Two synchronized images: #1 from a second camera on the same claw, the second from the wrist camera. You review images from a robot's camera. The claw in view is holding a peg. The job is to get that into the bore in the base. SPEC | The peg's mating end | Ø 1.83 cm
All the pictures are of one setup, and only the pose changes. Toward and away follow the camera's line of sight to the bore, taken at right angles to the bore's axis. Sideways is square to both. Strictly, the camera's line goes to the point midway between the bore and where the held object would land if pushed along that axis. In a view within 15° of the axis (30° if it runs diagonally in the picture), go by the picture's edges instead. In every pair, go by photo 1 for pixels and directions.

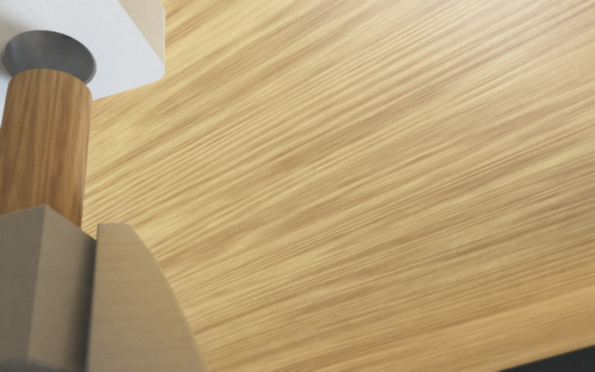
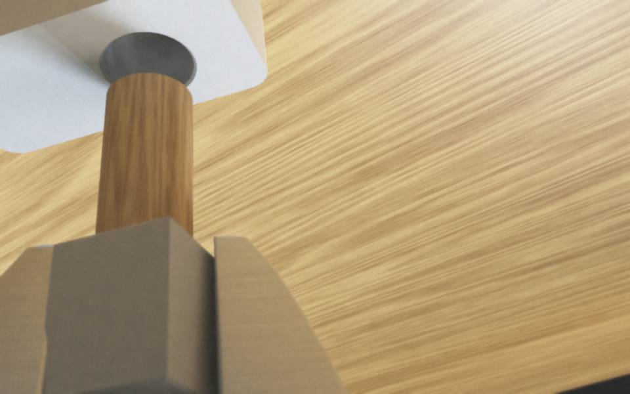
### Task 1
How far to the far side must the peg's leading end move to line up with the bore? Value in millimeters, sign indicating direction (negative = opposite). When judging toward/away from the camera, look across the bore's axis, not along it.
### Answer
-3.2
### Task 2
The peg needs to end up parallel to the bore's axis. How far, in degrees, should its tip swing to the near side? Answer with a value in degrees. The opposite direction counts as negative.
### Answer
-2

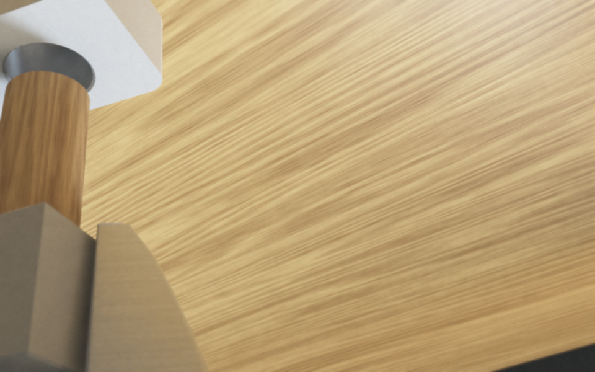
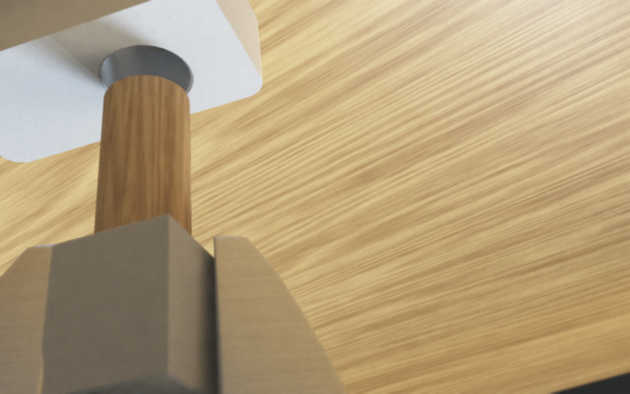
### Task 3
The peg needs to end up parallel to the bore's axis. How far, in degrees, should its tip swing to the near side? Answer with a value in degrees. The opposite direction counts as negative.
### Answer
0

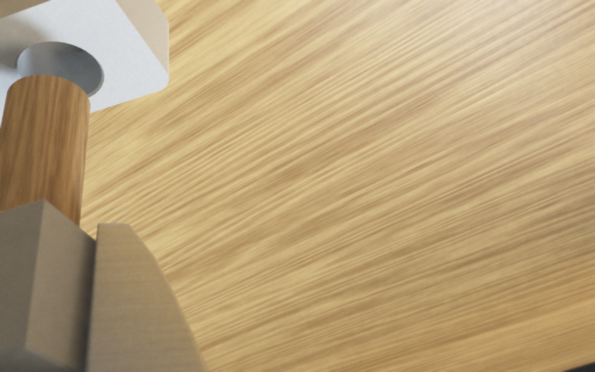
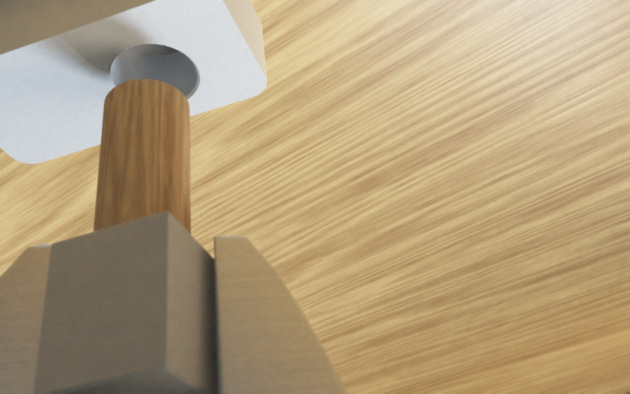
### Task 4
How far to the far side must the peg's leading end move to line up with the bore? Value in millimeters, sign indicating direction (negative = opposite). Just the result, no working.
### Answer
1.1
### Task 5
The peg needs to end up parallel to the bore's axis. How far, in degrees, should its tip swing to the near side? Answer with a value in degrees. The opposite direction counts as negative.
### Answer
0

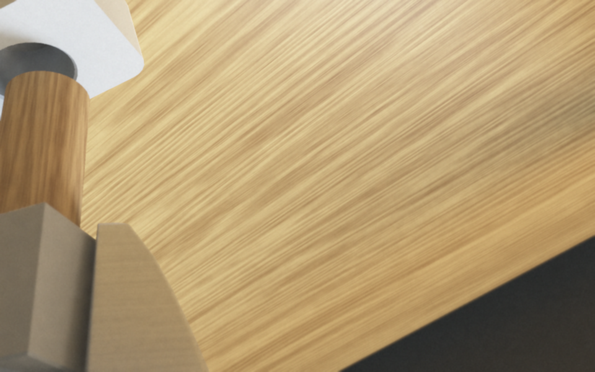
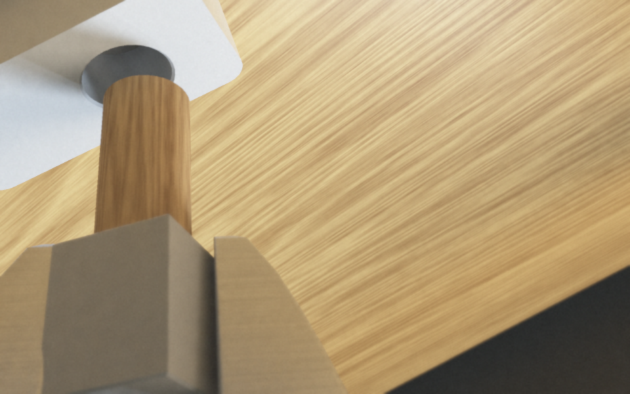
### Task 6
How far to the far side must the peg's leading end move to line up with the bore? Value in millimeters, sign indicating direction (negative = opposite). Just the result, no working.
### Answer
-0.9

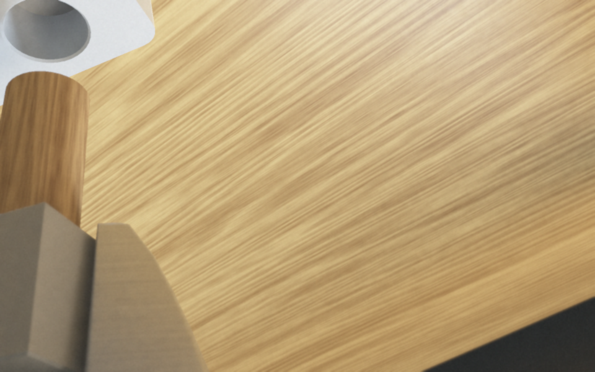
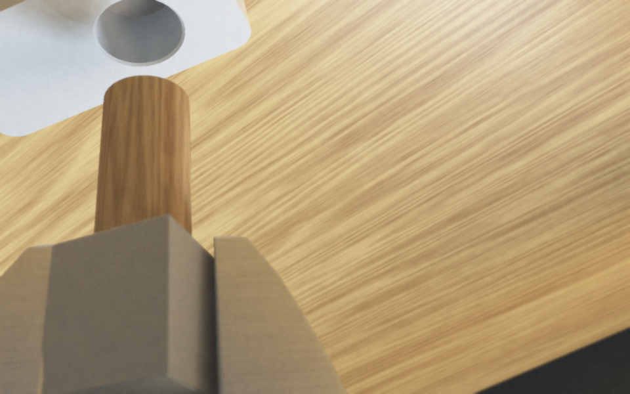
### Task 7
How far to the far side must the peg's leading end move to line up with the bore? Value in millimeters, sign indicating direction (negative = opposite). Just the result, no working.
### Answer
-2.2
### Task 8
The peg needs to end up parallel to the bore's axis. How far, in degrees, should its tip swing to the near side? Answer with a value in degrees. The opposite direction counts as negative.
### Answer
-4
